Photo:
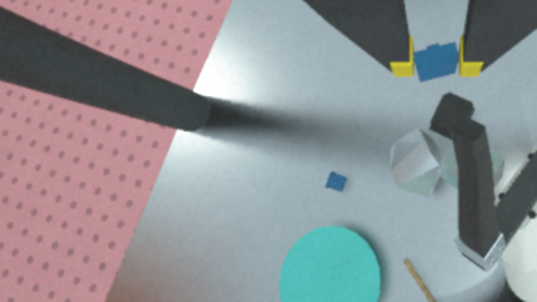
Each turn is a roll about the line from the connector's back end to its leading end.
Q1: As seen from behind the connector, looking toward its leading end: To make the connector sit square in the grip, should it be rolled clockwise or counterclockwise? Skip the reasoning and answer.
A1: Clockwise
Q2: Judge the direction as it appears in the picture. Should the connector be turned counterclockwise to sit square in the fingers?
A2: No
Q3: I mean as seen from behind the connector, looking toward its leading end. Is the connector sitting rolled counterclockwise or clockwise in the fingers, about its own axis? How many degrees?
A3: 15° counterclockwise
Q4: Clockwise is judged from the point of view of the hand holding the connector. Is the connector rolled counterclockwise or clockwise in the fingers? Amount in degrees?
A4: 15° counterclockwise
